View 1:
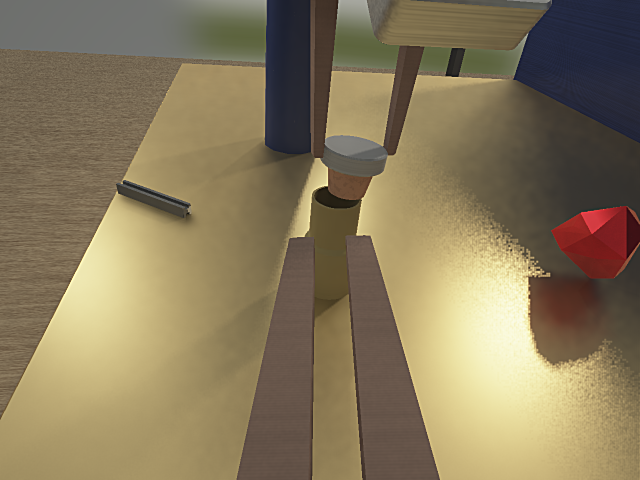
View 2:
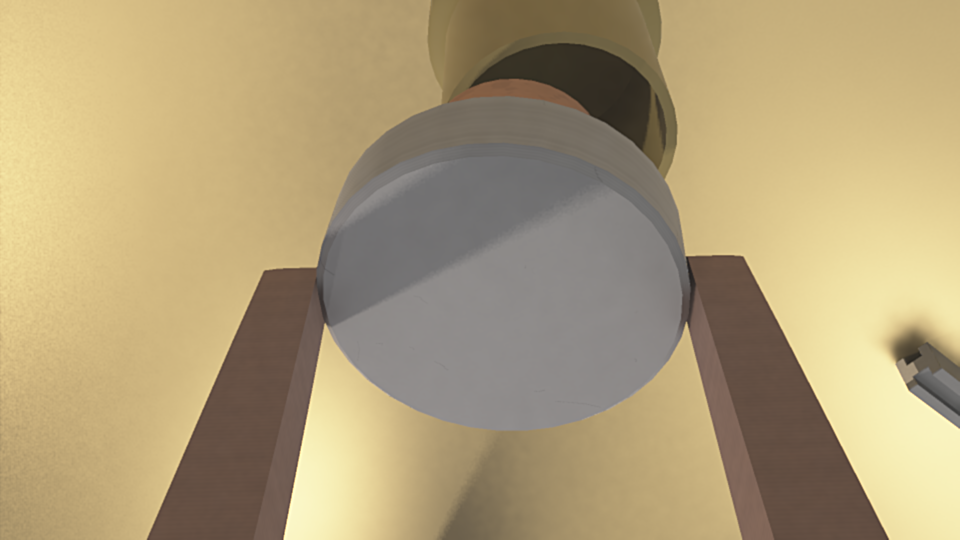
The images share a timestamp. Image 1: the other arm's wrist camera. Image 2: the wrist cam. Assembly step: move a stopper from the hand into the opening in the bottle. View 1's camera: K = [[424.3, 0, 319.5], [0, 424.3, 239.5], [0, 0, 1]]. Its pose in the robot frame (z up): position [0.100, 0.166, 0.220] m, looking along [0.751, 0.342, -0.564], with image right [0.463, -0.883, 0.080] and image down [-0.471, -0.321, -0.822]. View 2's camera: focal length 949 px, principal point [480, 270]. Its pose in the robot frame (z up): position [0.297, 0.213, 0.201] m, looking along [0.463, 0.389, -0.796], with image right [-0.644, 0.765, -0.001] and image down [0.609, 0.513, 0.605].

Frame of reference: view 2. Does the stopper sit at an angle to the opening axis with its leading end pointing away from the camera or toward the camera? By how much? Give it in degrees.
toward, 1°
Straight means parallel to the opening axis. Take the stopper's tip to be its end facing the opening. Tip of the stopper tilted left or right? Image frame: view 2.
Right
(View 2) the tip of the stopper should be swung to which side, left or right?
left
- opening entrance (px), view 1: [336, 197]
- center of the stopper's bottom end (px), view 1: [346, 191]
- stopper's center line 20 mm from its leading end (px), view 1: [351, 164]
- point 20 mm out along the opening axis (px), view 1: [339, 171]
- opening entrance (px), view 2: [557, 144]
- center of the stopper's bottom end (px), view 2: [514, 161]
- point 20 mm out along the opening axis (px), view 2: [567, 220]
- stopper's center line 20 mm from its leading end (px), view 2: [506, 244]
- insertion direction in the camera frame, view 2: [0.00, -0.60, 0.80]
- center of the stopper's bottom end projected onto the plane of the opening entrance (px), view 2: [513, 145]
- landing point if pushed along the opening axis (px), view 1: [345, 196]
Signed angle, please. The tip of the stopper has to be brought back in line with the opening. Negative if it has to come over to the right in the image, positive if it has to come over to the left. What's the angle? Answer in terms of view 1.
-4°
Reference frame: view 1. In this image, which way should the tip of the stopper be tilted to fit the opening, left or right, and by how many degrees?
Right, 4 degrees
